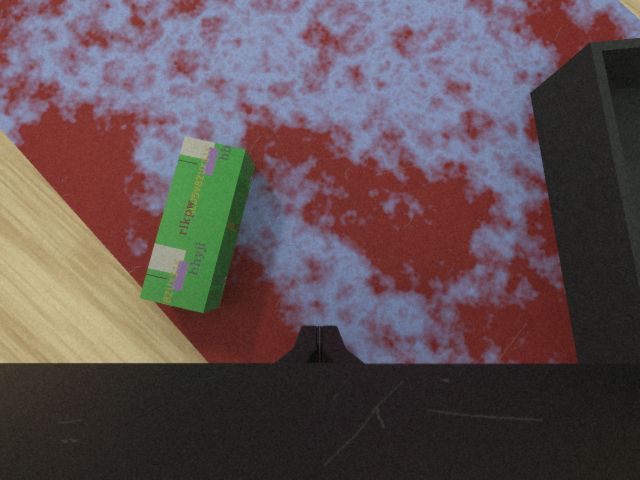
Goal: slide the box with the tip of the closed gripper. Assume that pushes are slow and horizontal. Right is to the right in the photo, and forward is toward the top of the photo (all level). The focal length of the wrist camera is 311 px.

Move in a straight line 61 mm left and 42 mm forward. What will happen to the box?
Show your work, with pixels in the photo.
The push goes from [319, 340] to [188, 247].
In the photo, it goes mostly left.
The center of mass is at [202, 225].
The push's line passes below the center of mass.
Pushing left, below the center of mass, turns it clockwise.
Answer: It slides, and turns clockwise by about 35° (seen from above).

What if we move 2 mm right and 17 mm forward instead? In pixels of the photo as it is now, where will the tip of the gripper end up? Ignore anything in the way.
[324, 301]

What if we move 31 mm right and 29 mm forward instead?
[386, 275]
